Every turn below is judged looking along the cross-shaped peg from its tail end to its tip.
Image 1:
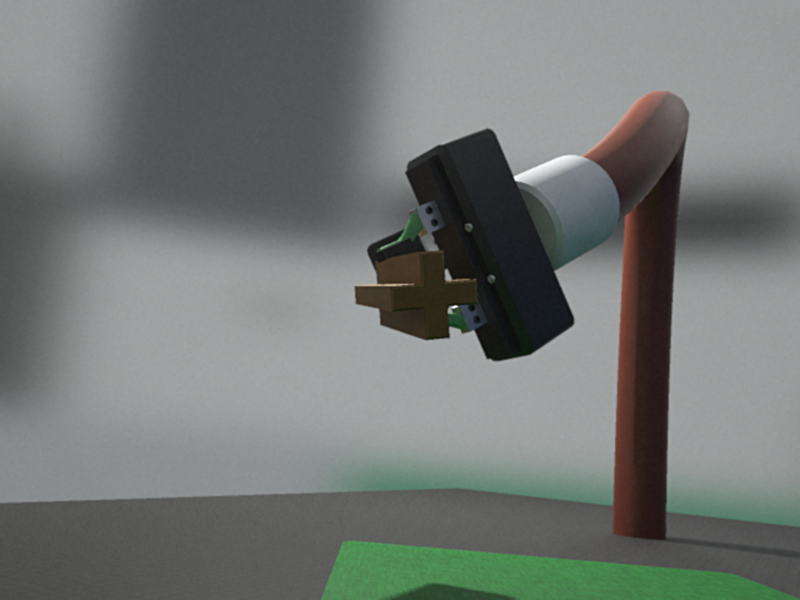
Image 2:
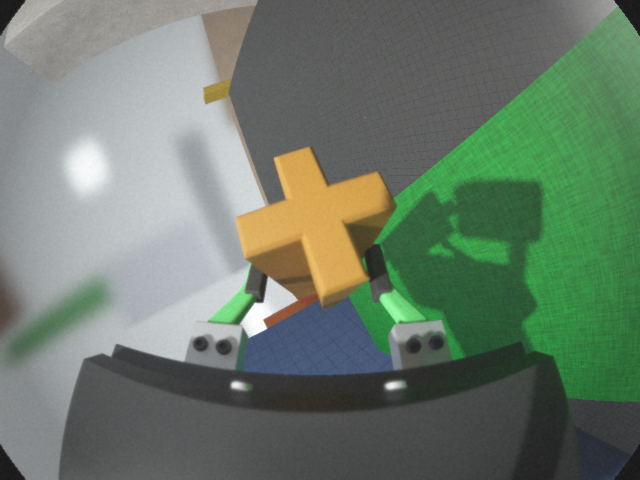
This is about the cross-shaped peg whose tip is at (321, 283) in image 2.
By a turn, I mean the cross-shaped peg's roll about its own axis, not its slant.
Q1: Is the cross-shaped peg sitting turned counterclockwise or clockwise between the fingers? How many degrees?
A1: 19° counterclockwise
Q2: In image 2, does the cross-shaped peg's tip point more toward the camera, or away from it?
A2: away
